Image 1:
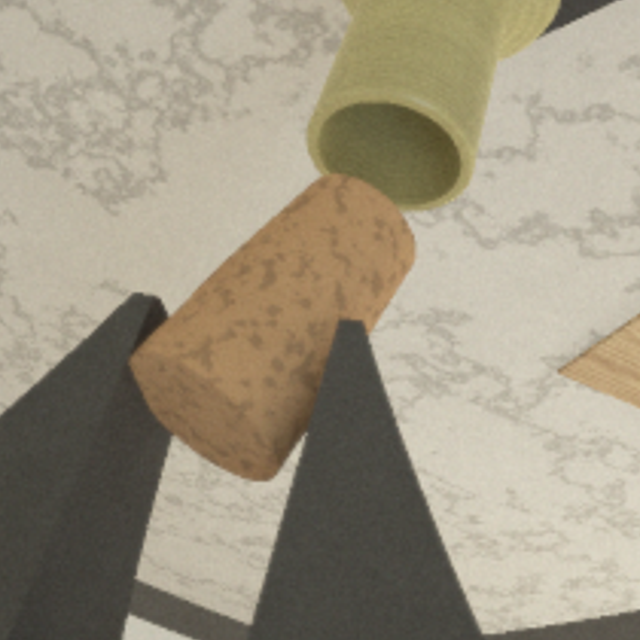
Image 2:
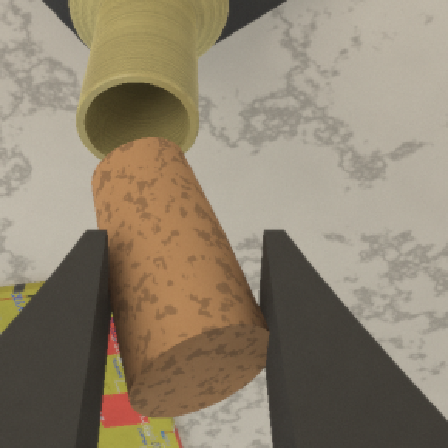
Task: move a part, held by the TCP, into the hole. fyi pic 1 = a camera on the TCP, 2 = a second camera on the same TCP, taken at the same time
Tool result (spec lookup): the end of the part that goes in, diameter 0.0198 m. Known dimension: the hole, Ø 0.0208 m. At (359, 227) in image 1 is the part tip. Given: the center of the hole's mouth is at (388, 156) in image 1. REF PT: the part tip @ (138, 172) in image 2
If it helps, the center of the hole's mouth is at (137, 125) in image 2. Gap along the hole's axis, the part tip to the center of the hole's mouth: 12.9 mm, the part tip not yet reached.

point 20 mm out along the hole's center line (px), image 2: (129, 206)
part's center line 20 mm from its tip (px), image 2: (172, 275)
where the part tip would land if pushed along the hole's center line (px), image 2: (143, 123)
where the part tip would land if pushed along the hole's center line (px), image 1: (380, 158)
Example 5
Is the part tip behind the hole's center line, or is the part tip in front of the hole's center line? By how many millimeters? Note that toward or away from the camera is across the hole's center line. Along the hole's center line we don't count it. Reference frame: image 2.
0.5 mm in front
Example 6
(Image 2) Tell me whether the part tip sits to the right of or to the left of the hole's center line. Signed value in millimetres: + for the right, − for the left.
1.1
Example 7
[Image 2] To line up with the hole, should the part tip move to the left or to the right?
left
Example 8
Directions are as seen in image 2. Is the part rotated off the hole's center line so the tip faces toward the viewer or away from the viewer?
toward
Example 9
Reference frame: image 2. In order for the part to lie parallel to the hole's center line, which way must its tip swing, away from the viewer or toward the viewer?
away
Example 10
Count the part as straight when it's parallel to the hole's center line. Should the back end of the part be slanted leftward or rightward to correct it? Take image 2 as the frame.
It should be slanted leftward.
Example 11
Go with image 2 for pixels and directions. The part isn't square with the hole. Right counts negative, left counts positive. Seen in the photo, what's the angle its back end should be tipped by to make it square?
19°
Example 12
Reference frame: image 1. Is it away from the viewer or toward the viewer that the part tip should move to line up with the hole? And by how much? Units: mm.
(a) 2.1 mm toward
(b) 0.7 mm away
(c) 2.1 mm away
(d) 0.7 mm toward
d
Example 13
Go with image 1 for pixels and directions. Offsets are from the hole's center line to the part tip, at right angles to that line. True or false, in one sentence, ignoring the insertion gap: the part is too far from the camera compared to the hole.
True, it is too far from the camera.
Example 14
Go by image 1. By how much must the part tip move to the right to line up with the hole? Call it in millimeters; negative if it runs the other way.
1.0
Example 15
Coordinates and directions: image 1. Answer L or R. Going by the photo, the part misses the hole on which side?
L
